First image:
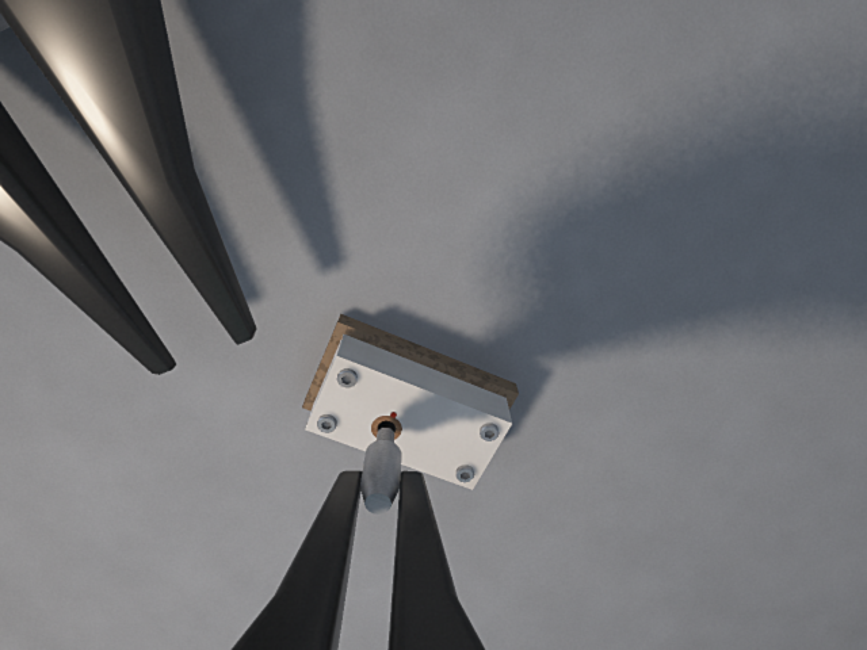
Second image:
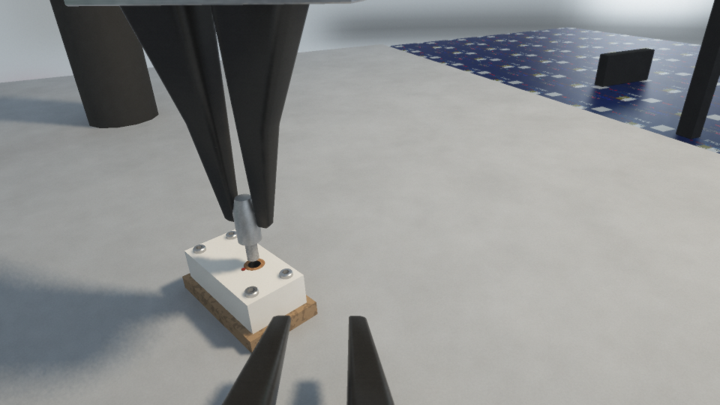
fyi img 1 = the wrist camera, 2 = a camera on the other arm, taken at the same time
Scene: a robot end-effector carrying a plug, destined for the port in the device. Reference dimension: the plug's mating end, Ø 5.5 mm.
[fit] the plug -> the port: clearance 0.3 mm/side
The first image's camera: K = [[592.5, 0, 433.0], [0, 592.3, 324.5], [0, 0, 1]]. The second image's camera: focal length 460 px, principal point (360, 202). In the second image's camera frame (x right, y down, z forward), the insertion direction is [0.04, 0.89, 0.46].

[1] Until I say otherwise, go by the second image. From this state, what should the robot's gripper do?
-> It's lined up and straight, so push it straight in.
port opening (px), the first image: (386, 428)
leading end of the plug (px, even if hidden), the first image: (386, 433)
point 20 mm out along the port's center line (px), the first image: (382, 468)
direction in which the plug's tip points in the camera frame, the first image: [-0.01, -0.41, 0.91]
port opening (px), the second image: (254, 264)
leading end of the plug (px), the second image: (253, 259)
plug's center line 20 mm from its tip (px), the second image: (247, 222)
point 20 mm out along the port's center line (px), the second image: (247, 227)
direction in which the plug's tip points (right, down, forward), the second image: [0.04, 0.89, 0.46]
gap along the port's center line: 2.7 mm
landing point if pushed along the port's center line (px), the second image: (254, 264)
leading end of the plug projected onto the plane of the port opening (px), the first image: (386, 428)
